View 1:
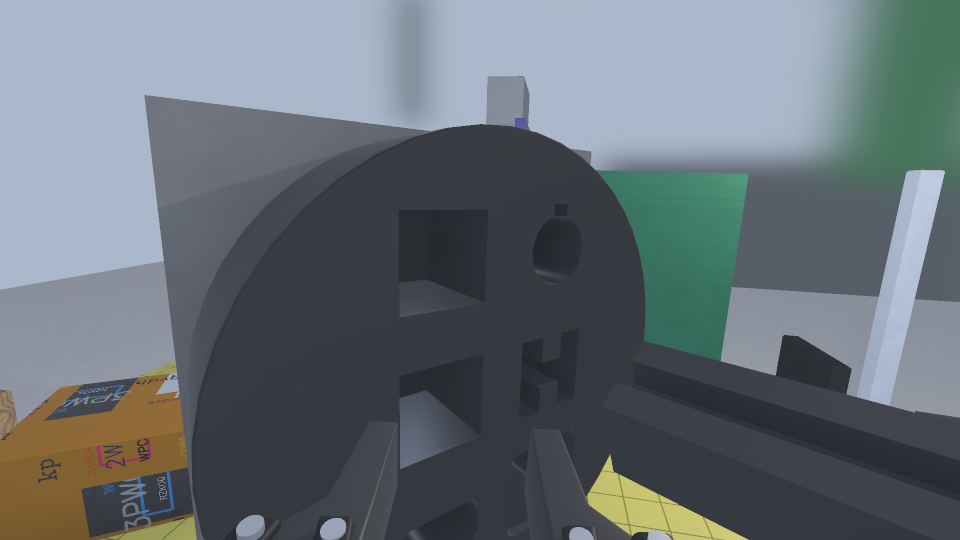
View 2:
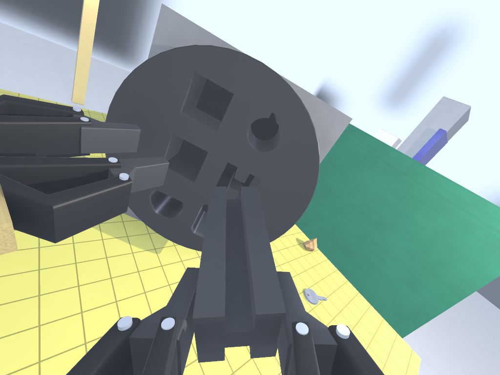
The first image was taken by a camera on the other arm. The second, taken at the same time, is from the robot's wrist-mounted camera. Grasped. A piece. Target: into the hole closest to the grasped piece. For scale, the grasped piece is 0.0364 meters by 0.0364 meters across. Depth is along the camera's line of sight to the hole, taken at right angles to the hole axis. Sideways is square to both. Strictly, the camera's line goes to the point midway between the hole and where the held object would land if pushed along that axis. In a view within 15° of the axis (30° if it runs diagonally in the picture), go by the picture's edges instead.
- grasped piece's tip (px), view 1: (629, 405)
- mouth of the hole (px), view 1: (550, 372)
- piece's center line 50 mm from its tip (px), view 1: (785, 464)
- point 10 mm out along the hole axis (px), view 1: (566, 381)
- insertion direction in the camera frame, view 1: [-0.60, -0.17, 0.78]
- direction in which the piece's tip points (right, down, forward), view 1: [-0.73, -0.14, 0.67]
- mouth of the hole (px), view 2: (236, 185)
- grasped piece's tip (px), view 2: (233, 205)
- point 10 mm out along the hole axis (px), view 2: (235, 190)
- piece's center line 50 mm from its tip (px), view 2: (235, 250)
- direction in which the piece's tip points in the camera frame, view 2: [-0.09, -0.50, 0.86]
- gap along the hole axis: 40.5 mm
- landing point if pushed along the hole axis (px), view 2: (239, 185)
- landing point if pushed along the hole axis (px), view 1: (553, 367)

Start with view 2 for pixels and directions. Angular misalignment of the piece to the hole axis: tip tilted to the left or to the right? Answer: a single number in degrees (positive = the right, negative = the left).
-10

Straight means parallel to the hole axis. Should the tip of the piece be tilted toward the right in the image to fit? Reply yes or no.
yes

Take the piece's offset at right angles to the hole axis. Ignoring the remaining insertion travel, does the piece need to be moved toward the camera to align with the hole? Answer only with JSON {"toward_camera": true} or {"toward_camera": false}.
{"toward_camera": false}

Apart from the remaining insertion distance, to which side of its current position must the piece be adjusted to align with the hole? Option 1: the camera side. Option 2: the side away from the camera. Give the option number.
2

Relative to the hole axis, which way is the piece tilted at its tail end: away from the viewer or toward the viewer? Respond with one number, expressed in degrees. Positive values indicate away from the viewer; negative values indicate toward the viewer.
1

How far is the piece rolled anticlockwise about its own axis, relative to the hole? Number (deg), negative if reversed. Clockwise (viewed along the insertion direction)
24

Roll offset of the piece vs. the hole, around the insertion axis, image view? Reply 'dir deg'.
ccw 24

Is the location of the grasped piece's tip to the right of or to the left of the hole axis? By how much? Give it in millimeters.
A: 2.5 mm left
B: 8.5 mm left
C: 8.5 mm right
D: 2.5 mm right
D

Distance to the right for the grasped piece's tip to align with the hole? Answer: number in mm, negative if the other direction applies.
-2.5

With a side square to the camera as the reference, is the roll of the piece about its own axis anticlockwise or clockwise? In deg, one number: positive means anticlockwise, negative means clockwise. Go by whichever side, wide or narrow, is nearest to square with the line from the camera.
-3

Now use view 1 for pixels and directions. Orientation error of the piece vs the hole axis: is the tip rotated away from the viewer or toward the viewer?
toward

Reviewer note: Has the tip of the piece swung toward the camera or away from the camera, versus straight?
The tip has swung 8° toward the camera.
